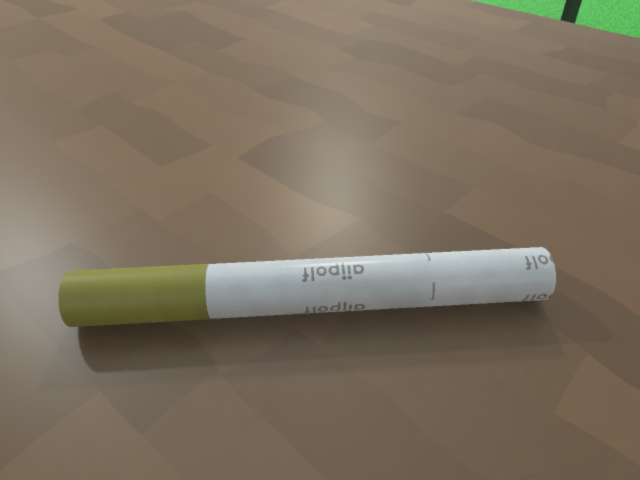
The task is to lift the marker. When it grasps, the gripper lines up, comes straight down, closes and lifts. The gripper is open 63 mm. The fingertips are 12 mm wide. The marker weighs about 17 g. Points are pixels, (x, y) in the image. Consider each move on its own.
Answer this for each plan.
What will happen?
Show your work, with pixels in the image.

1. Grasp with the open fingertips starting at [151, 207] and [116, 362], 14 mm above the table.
Way in: clear.
The fingers overlap it by 3 mm from their tips.
They meet a corner or a slope.
That's too steep for friction to hold.
Answer: It slips out of the fingers as they lift.

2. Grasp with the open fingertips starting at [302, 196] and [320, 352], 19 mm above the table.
Way in: clear.
Between the pads: nothing. They close 2 mm short of it.
Answer: The fingers miss it, and close on air.

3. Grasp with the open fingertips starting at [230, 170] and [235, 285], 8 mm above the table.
Way in: a finger hits the marker at [250, 269].
Answer: A finger hits the marker on the way in.

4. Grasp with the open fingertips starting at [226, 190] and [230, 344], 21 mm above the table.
Way in: clear.
Between the pads: nothing. They close 5 mm short of it.
Answer: The fingers miss it, and close on air.
